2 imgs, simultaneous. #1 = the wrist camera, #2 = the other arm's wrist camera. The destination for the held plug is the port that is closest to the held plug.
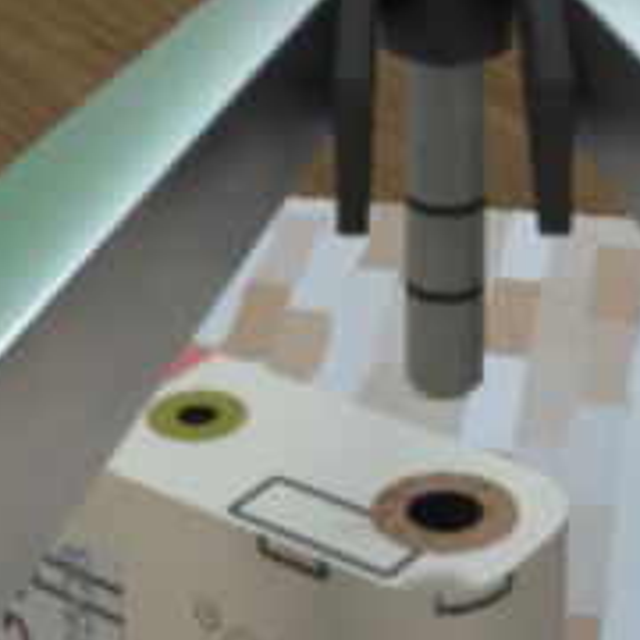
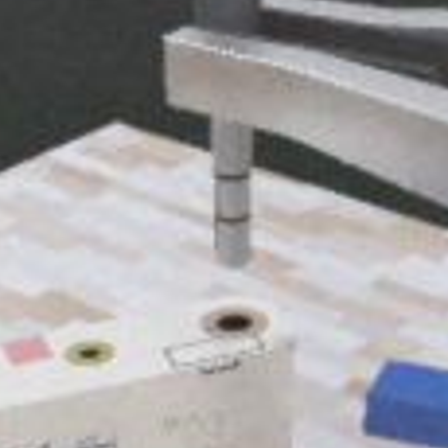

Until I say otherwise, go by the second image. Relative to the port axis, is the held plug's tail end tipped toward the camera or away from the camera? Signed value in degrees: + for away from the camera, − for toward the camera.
0

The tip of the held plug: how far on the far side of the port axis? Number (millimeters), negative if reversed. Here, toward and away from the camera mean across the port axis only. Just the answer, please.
-0.1
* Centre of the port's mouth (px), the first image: (445, 511)
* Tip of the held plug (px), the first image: (445, 386)
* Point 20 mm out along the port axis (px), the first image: (445, 294)
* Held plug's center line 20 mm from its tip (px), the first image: (446, 159)
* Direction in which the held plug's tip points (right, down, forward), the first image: [0.00, 0.95, 0.32]
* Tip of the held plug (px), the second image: (234, 263)
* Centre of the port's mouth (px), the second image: (234, 323)
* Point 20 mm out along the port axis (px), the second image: (232, 219)
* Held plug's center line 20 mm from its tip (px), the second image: (231, 153)
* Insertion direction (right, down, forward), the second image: [0.06, 0.80, 0.59]
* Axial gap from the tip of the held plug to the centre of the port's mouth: 11.8 mm
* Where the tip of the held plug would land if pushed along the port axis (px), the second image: (234, 323)
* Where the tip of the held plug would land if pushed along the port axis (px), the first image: (444, 512)
